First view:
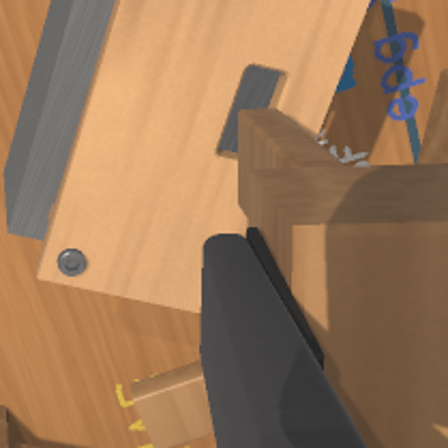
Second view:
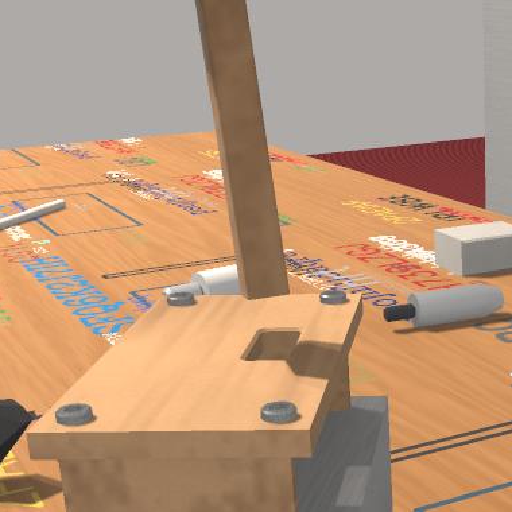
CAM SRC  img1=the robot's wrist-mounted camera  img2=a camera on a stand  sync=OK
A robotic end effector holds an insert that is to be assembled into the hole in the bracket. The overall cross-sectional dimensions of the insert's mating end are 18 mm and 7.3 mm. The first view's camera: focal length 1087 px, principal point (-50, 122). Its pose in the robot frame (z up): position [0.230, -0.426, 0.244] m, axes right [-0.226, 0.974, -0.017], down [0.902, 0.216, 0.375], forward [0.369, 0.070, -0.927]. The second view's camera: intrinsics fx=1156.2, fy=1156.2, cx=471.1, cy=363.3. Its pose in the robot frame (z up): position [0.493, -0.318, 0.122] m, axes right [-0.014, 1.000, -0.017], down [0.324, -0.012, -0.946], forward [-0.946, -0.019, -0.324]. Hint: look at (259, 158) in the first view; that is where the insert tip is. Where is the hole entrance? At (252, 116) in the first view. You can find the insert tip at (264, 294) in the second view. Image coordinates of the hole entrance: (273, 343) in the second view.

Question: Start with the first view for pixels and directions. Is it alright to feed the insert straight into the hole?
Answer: No. Tilt the insert's tail end 4° right and 11° down in the image, pivoting on its leading end. Roll it 17° clockwise, as seen from its tail end. Shift the insert 1 mm right and 4 mm up in the image. Then guide it straight in.
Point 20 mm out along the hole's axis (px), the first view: (281, 160)
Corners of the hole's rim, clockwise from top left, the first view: (248, 65), (290, 74), (256, 165), (216, 156)
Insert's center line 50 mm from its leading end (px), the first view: (331, 241)
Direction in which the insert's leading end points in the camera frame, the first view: [0.09, -0.19, 0.98]
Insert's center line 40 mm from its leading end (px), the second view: (229, 66)
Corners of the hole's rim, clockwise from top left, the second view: (261, 328), (302, 328), (286, 359), (242, 359)
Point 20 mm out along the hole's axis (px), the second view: (265, 237)
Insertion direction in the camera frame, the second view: [0.02, 0.95, 0.32]
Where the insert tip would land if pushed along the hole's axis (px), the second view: (269, 350)
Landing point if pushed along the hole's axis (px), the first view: (245, 135)

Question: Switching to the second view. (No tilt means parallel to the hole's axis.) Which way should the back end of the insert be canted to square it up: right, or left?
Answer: It should be canted right.

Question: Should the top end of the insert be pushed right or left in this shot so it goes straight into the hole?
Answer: Right.
